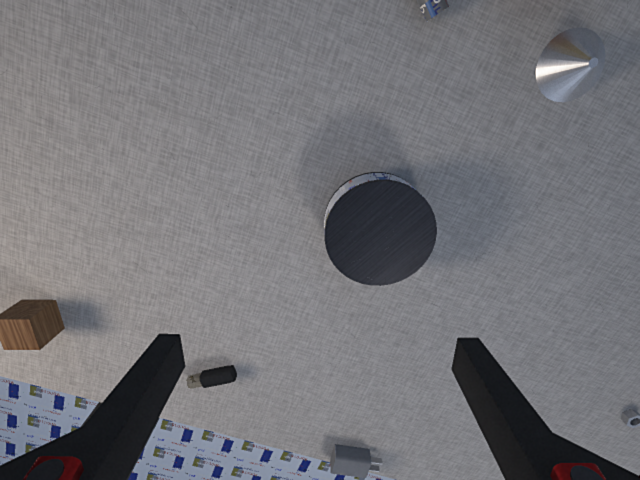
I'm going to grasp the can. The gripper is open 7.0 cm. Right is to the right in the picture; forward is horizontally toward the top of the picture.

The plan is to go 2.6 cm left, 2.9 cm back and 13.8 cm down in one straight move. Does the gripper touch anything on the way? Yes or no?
No
